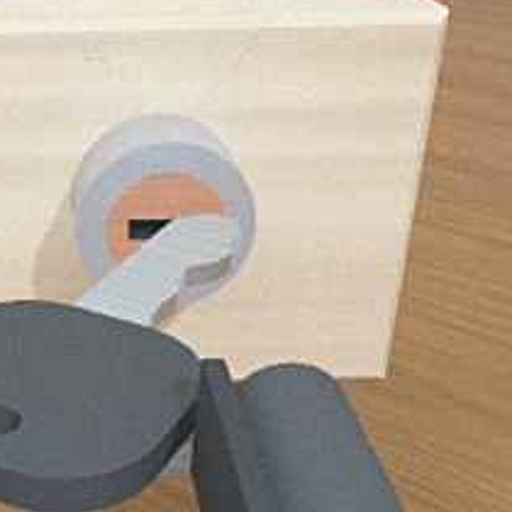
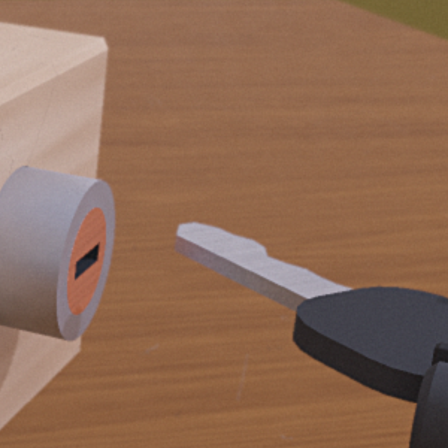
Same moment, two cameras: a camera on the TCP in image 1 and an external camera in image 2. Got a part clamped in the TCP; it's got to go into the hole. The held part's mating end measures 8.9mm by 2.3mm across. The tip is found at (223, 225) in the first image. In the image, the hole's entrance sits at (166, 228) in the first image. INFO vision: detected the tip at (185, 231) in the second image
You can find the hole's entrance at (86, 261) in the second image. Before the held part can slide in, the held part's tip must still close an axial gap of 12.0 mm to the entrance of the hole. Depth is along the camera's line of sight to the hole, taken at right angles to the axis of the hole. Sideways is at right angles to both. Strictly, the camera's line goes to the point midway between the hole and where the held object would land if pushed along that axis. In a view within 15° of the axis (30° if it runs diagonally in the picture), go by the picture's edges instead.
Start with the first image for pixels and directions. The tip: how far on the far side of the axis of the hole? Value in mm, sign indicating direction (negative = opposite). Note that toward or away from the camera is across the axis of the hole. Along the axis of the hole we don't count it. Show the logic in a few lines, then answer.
The first image: tip at (223, 225), hole at (166, 228)
The second image: tip at (185, 231), hole at (86, 261)
Let g be the gap along the axis, d the offset away from the first image's camera, and s the offset to the right in the first image
s ≈ 6.2 mm
In the first image it looks 1.8 mm out along the axis: 0.42 g + 0.91 d - 0.05 s = 1.8
In the second image it looks 12.1 mm out along the axis: 0.96 g + 0.21 d + 0.21 s = 12.1
Solving: g = 11.9 mm, d = -3.2 mm
Answer: -3.2
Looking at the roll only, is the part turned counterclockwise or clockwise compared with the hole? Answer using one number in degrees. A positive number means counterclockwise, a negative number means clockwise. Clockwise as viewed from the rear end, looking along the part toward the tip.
-1
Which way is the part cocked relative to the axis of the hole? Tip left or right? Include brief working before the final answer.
Tip at (223, 225)
30 mm back along its center line: (96, 344)
If it were straight, that would be at (287, 363)
The difference has a component of 171.2 px left
At about 11.54 px/mm, that's 171.2 / 11.54 = 14.8 mm
Its rear end leans asin(14.8 / 30) = 30° that way, so its tip points right
Answer: right
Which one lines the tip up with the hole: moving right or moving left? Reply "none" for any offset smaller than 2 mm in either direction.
left
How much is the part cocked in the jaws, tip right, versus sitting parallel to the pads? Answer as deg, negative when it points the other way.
32
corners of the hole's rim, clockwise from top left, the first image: (128, 219), (204, 217), (203, 238), (127, 239)
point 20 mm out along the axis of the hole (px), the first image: (191, 302)
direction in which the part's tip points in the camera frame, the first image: [0.53, -0.43, 0.73]
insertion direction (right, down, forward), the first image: [-0.01, -0.48, 0.87]
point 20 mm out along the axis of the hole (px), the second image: (231, 291)
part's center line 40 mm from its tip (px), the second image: (420, 344)
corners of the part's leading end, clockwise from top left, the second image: (179, 224), (194, 222), (192, 238), (177, 240)
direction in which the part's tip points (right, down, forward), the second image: [-0.53, -0.32, 0.78]
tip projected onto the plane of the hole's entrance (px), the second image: (101, 215)
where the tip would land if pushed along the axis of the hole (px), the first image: (205, 187)
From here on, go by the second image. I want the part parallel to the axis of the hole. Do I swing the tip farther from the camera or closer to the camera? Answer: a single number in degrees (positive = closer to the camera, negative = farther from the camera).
30
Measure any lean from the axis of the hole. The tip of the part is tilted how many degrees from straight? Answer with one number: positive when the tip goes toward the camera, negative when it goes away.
-30°
